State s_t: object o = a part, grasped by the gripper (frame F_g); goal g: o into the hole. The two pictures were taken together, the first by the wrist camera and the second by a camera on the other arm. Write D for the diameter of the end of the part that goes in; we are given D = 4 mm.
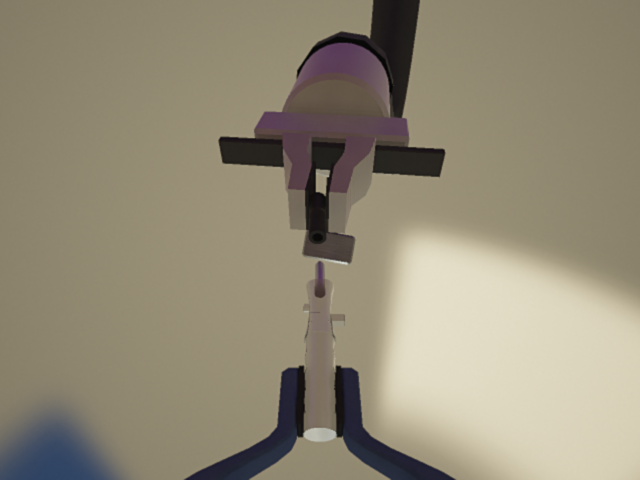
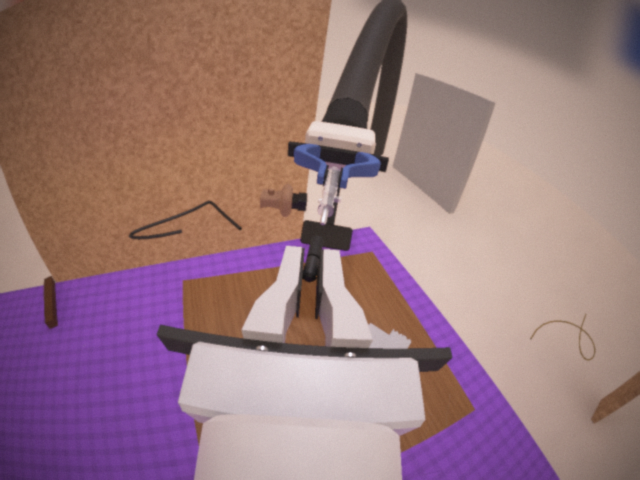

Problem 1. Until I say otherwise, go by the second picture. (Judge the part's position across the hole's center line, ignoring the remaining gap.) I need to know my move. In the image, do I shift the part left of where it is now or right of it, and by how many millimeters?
Left of it, 1 mm
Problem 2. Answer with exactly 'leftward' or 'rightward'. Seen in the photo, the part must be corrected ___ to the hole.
leftward
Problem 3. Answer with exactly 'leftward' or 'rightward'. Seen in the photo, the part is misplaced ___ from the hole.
rightward
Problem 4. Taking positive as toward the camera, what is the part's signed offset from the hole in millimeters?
+4 mm
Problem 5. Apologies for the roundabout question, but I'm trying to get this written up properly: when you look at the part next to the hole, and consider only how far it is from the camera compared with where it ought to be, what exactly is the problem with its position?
It's too close to the camera
